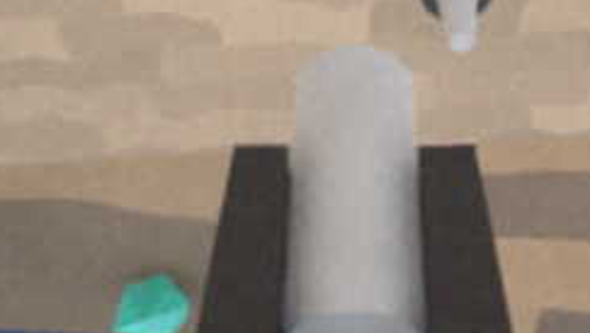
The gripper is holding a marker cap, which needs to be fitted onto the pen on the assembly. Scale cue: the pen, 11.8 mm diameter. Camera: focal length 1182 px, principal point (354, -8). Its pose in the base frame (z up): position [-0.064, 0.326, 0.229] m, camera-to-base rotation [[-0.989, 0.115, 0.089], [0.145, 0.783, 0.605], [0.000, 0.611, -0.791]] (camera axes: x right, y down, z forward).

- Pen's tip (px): (462, 42)
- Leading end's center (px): (354, 87)
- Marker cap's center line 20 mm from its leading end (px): (354, 201)
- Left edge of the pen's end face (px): (449, 43)
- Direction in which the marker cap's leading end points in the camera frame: [0.00, -0.61, 0.79]
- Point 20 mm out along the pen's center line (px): (473, 146)
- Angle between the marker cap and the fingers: 0°
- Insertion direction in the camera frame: [0.00, -0.61, 0.79]
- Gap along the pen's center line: 9.1 mm
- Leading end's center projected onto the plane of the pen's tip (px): (354, 42)
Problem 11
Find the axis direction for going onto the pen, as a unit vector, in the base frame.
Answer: [0.00, 0.00, -1.00]
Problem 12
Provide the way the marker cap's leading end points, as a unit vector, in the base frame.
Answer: [0.00, 0.00, -1.00]
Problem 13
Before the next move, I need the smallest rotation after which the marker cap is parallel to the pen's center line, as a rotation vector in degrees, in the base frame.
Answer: [0, 0, 0]
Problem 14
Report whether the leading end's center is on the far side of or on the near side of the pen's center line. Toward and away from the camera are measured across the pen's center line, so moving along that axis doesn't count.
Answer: Near side
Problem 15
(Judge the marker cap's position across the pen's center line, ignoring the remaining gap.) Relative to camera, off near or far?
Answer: Near
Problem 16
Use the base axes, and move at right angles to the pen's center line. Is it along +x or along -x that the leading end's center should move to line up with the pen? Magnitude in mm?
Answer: 14.7 mm -x
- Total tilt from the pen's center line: 0°
